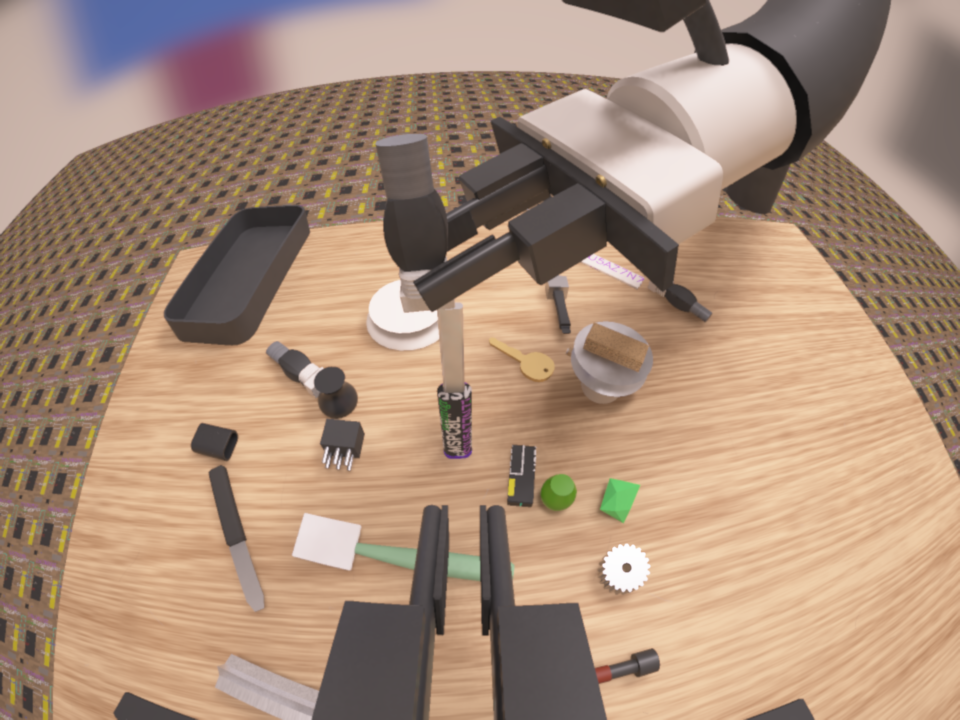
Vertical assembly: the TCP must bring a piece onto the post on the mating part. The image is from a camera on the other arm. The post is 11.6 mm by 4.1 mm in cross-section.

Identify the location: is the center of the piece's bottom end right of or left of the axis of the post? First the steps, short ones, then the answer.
Lower end at (429, 300), post at (449, 306)
Gap along the axis ≈ 15.7 mm
Pushed straight on, it lands at (432, 327)
Its miss has a component of 19.1 px left
Scale that way ≈ 2.35 px/mm
Offset = 19.1 / 2.35 = 8.1 mm
Answer: Left
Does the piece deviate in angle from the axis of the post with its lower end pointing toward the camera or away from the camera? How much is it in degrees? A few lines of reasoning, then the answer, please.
If it were straight, the piece would be seen about 47° from end-on
It's seen about 49° from end-on
Its rear end leans 49 - 47 = 2° away from the camera, so its lower end points toward the camera
Answer: Toward, 2°
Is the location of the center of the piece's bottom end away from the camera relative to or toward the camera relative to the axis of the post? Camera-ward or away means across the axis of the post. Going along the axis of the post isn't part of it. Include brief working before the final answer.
Lower end at (429, 300), post at (449, 306)
Gap along the axis ≈ 15.7 mm
Pushed straight on, it lands at (432, 327)
Its miss has a component of 20.1 px toward the camera
Scale that way ≈ 1.68 px/mm
Offset = 20.1 / 1.68 = 12.0 mm
Answer: Toward
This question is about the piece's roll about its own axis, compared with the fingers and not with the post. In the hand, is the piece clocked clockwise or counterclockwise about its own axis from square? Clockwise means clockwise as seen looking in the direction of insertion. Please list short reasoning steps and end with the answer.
Across its lower end, its midline runs from (404, 302) to (455, 297)
Square in the fingers, that would run from (405, 309) to (452, 291)
So it's rolled about 24° clockwise
Answer: Clockwise
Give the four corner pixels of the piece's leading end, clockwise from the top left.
(405, 292), (454, 287), (455, 308), (403, 313)
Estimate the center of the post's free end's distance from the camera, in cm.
19.3 cm
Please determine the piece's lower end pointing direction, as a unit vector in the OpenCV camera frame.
[0.06, 0.64, 0.76]
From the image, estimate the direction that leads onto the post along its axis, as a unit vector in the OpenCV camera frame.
[-0.01, 0.62, 0.78]
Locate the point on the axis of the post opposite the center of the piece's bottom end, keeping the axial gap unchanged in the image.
(448, 278)
